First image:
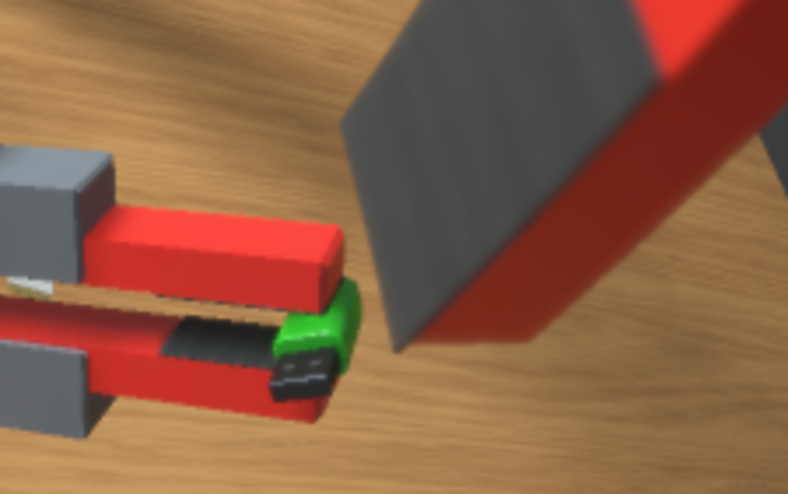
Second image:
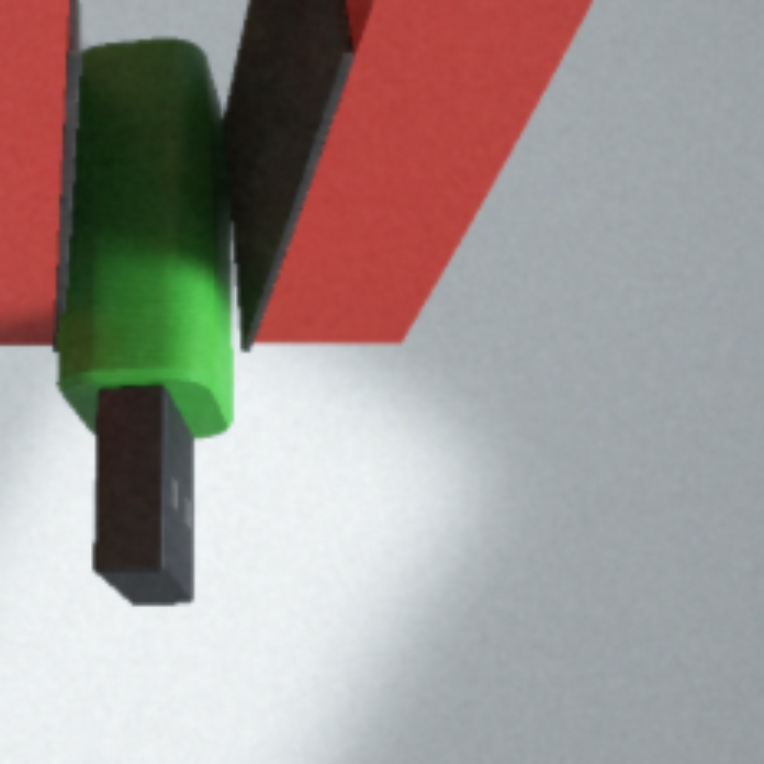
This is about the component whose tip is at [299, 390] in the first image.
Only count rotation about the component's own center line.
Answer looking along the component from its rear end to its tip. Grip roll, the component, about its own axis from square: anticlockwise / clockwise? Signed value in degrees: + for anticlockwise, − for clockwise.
-16

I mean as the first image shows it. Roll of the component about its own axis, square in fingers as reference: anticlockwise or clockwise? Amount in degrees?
Anticlockwise, 16°

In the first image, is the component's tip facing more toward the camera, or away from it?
Toward

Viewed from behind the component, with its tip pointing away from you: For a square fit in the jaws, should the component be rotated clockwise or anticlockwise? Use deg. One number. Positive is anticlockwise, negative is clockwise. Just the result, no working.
16
